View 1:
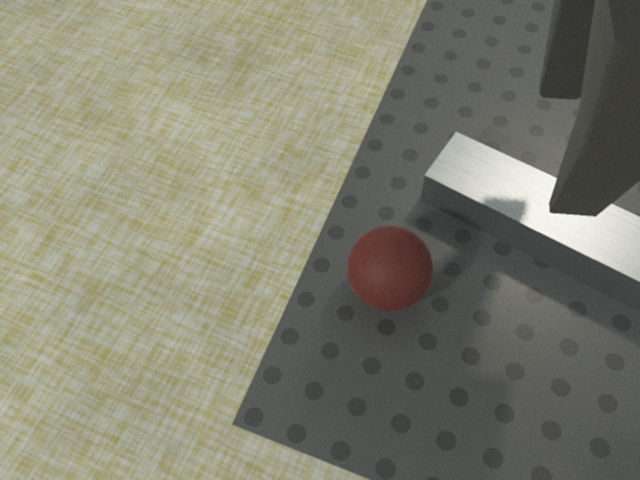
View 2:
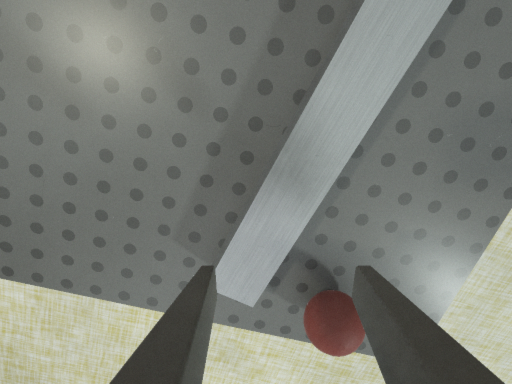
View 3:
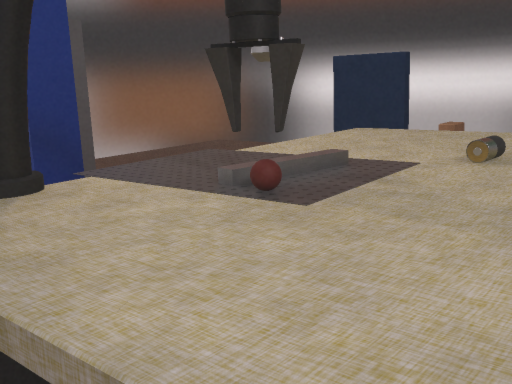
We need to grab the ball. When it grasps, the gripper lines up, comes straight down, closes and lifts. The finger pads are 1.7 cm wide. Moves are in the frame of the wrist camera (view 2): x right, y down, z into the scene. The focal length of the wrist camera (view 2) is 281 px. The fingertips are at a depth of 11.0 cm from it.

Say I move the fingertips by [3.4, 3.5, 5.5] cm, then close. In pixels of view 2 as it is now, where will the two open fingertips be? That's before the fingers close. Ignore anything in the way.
[287, 311] and [379, 311]

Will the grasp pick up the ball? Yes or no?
Yes
